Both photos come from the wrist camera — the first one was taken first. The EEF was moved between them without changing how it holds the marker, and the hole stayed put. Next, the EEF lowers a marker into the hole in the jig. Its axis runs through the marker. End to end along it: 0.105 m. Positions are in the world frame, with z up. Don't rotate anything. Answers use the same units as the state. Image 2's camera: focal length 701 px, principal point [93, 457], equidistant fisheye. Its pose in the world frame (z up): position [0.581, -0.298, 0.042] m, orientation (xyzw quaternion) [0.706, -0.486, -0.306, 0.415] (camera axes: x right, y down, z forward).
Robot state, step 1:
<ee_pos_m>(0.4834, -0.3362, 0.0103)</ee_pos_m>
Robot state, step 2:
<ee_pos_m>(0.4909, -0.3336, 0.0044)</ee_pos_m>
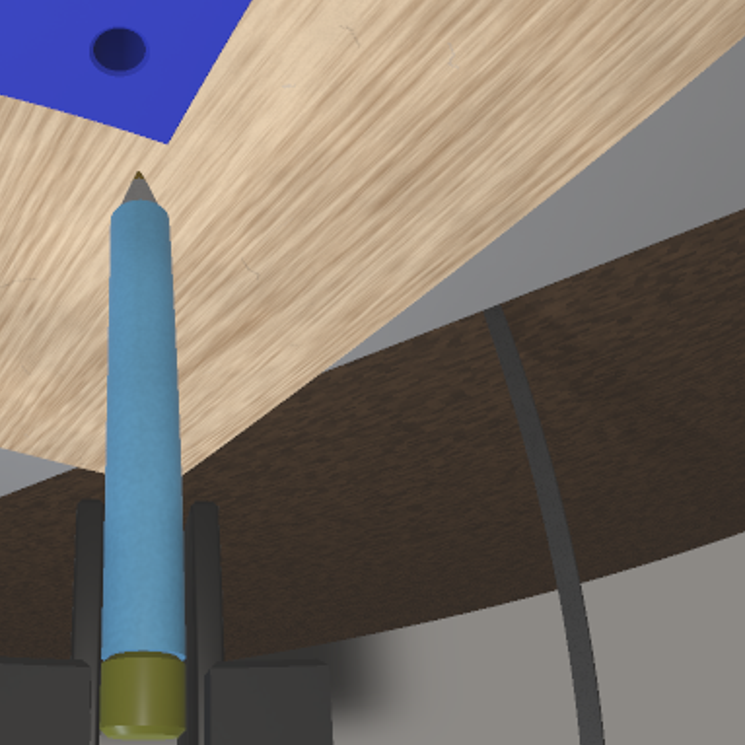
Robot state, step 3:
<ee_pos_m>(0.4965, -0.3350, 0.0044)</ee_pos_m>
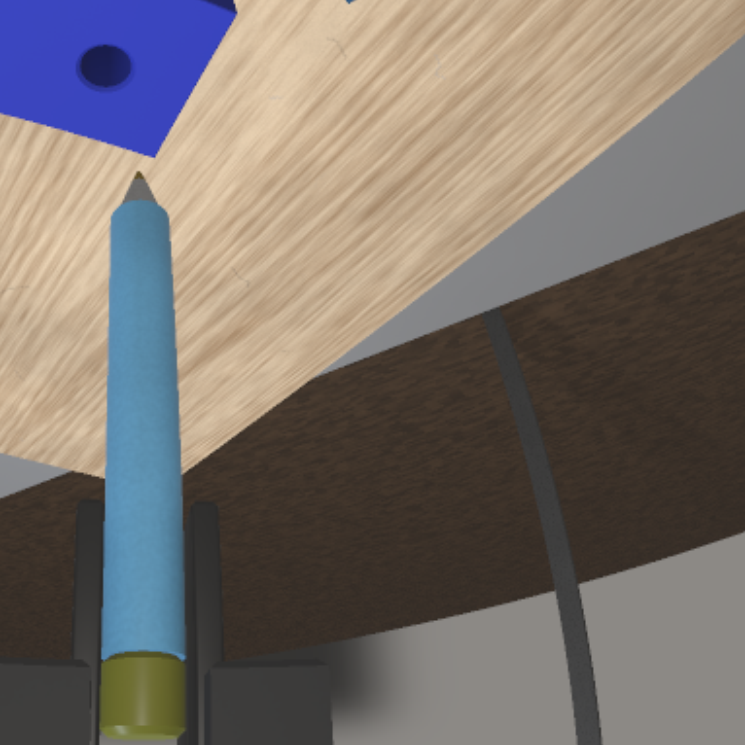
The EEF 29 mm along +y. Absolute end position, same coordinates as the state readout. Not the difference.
(0.4965, -0.3060, 0.0044)

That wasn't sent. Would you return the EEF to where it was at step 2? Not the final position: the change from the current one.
(-0.0056, 0.0014, 0.0000)
